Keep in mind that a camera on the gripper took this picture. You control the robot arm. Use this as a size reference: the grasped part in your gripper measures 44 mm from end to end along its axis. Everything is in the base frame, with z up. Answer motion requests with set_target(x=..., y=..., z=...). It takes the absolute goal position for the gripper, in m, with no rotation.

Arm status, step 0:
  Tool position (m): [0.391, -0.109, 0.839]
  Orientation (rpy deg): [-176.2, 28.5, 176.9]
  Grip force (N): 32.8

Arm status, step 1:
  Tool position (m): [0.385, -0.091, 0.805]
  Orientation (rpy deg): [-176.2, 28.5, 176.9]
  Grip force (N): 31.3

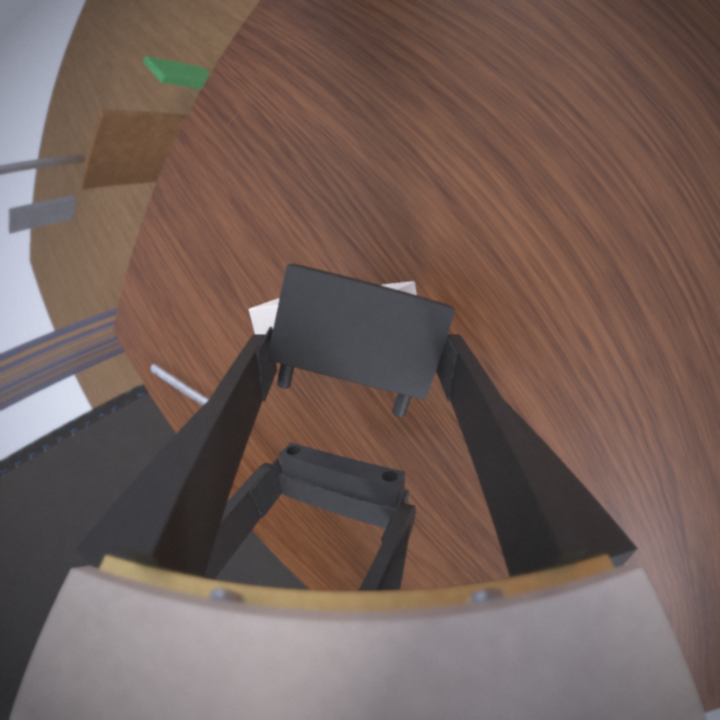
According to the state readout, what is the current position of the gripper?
[0.385, -0.091, 0.805]
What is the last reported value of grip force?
31.3 N
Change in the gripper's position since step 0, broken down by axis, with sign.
[-0.006, 0.018, -0.034]
